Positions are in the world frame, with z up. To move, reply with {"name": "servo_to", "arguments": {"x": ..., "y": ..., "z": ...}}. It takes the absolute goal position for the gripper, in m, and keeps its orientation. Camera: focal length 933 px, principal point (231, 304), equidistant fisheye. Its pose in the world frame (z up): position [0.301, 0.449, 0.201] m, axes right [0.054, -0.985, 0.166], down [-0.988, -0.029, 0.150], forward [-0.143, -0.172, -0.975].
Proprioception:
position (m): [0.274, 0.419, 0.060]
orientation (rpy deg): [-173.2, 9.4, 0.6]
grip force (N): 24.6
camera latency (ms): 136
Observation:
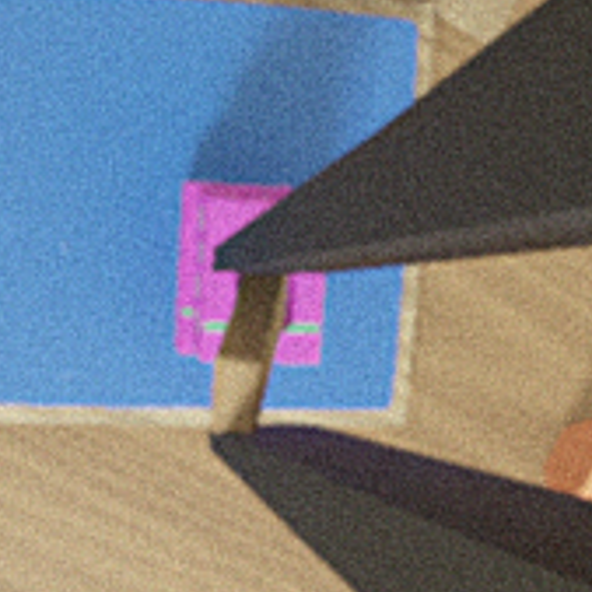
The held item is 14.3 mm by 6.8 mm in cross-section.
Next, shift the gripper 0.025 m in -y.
{"name": "servo_to", "arguments": {"x": 0.274, "y": 0.394, "z": 0.060}}
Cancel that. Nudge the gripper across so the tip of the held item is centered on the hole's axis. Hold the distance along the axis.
{"name": "servo_to", "arguments": {"x": 0.274, "y": 0.416, "z": 0.060}}
